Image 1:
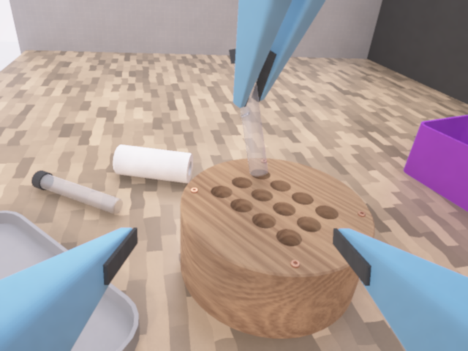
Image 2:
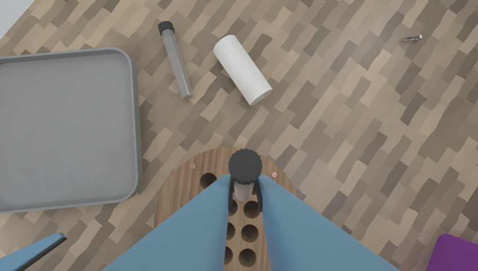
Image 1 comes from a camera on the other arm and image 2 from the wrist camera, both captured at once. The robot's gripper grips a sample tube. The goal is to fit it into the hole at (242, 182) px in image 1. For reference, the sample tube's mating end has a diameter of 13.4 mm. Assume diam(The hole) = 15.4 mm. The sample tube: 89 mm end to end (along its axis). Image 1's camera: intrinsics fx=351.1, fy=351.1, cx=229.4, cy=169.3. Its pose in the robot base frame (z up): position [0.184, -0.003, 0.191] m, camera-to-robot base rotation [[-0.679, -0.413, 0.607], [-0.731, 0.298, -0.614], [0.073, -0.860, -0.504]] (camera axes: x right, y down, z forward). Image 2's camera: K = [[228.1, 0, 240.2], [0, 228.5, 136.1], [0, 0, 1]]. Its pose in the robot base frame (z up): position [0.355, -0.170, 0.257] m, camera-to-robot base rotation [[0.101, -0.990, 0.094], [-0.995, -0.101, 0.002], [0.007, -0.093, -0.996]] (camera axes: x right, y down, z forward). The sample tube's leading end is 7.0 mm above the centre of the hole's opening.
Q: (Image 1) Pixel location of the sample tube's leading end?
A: [259, 173]
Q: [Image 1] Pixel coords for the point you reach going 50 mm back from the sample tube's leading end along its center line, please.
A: [249, 106]
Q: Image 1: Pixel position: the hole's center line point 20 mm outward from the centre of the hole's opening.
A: [244, 158]
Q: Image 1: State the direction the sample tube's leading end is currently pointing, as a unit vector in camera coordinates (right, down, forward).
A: [0.16, 0.93, 0.32]
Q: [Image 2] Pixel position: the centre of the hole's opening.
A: [231, 183]
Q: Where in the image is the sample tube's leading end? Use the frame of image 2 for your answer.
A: [243, 193]
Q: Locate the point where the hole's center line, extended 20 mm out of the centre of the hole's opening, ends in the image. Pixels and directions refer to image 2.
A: [230, 186]
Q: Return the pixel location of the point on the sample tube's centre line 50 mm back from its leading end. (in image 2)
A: [244, 181]
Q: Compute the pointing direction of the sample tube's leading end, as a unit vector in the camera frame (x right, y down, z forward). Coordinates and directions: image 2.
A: [0.00, 0.39, 0.92]
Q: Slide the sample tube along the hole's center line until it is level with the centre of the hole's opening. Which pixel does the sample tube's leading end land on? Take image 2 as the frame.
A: [243, 192]
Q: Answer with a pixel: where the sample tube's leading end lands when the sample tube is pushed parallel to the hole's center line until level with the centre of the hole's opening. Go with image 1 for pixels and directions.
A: [258, 181]
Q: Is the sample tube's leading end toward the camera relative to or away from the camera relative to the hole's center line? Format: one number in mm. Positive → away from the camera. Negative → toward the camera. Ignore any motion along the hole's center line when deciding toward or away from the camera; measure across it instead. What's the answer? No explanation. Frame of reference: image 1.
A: 4.2
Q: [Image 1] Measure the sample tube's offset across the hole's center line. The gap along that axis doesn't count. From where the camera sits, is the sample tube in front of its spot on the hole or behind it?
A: behind
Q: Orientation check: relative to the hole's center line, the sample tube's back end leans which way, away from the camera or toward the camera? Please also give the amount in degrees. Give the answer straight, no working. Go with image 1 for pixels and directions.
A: Away, 10°
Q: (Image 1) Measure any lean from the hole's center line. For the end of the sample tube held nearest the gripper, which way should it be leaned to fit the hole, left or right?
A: right
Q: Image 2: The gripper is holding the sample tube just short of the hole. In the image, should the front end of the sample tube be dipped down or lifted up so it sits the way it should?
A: up
